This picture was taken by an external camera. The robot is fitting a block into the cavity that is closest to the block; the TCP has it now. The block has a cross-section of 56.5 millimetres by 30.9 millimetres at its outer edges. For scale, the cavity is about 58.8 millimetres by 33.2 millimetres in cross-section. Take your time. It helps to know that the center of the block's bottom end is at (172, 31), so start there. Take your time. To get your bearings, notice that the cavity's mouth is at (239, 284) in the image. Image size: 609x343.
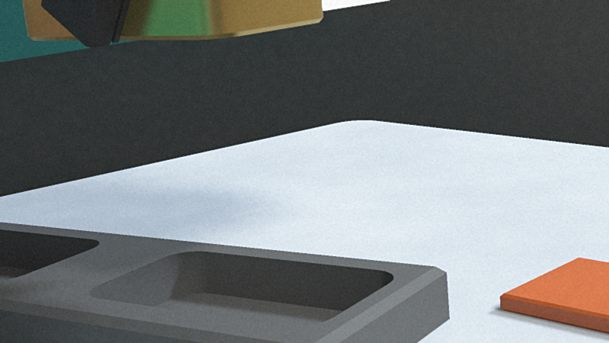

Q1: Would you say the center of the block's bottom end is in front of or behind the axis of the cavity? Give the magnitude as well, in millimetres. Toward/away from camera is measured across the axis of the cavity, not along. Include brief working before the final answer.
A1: Lower end at (172, 31), cavity at (239, 284)
Gap along the axis ≈ 51.0 mm
Pushed straight in, it lands at (204, 281)
Its miss has a component of 6.9 px away from the viewer
Scale that way ≈ 1.47 px/mm
Offset = 6.9 / 1.47 = 4.7 mm
Answer: behind, 4.7 mm
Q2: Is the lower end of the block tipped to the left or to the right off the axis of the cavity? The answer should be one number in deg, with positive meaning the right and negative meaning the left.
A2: 0
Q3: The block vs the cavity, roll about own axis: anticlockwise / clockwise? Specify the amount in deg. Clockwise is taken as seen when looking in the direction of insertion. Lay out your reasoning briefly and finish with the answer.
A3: Across its lower end, its midline runs from (112, 40) to (226, 22)
Matched to the cavity, that would run from (118, 40) to (220, 22)
So it's rolled about 6° clockwise
Answer: clockwise, 6°
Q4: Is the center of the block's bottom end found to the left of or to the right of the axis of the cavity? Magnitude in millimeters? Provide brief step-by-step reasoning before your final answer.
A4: Lower end at (172, 31), cavity at (239, 284)
Gap along the axis ≈ 51.0 mm
Pushed straight in, it lands at (204, 281)
Its miss has a component of 35.0 px to the left
Scale that way ≈ 4.97 px/mm
Offset = 35.0 / 4.97 = 7.0 mm
Answer: left, 7.0 mm
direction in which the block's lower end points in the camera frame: [0.08, 0.96, 0.26]
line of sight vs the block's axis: 86°
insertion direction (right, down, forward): [0.08, 0.96, 0.26]
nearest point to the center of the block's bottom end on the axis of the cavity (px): (209, 29)
